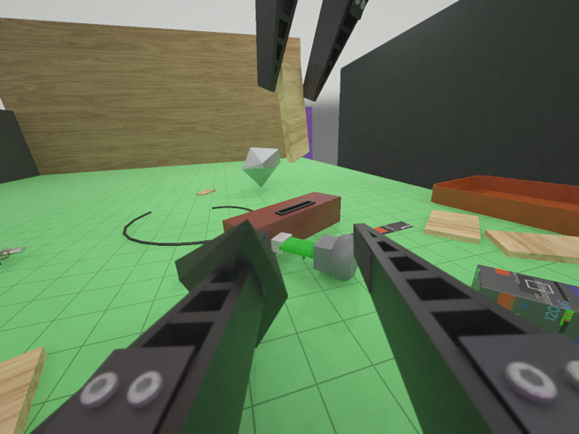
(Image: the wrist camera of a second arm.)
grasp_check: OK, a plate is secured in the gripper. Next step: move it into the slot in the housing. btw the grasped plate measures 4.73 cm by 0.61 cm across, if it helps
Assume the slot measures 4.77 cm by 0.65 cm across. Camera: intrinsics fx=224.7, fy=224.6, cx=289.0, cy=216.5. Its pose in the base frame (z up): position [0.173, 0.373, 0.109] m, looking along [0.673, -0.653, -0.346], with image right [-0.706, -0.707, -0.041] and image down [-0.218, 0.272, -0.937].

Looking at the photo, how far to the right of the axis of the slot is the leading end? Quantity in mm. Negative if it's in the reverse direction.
4.9
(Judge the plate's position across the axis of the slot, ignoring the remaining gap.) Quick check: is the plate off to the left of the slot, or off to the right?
It's off to the right.
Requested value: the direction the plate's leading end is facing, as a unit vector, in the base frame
[0.00, -0.13, -0.99]
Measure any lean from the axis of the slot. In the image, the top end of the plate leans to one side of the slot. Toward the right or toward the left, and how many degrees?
Toward the left, 5°
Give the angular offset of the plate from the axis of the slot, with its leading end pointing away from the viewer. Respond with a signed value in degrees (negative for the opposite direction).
5
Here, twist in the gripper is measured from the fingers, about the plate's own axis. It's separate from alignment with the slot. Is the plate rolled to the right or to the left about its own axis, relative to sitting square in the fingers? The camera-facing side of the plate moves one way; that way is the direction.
Right
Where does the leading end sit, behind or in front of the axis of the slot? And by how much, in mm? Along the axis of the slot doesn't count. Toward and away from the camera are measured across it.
Can't tell exactly from this view: somewhere between 13.0 mm in front and 2.0 mm behind. A closer look or another angle would help.
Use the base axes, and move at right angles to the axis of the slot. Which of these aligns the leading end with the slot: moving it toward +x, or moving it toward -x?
+x
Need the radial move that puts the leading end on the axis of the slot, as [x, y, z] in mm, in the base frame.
[6.6, 0.1, 0.0]
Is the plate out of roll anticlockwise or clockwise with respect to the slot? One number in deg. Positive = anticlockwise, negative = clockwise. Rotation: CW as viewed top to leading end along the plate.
23
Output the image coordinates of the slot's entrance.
[296, 206]
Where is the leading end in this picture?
[299, 156]
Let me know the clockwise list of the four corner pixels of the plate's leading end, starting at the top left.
[287, 163], [303, 151], [309, 151], [293, 162]
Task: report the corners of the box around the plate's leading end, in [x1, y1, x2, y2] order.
[287, 151, 309, 163]
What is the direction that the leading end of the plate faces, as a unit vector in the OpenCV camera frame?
[0.14, 0.89, 0.43]
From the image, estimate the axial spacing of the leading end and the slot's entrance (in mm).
52.2
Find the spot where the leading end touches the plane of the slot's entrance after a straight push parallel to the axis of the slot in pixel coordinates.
[300, 207]
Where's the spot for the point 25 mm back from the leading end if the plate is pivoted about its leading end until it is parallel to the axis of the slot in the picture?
[298, 129]
